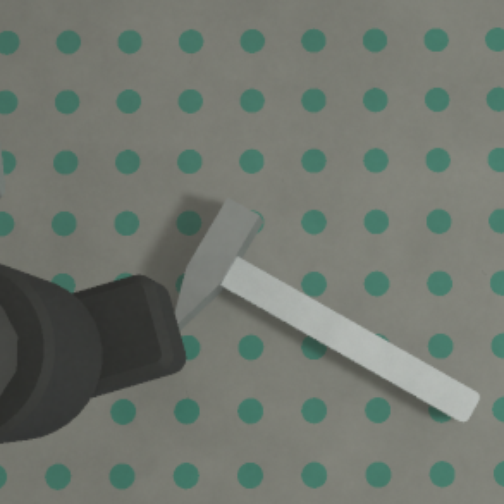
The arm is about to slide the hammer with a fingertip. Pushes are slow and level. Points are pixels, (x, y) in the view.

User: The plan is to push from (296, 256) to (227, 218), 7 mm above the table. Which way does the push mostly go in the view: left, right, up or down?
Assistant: left

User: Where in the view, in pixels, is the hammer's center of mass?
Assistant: (232, 267)

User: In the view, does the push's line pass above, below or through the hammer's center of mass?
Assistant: Above it

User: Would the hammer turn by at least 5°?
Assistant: Yes.
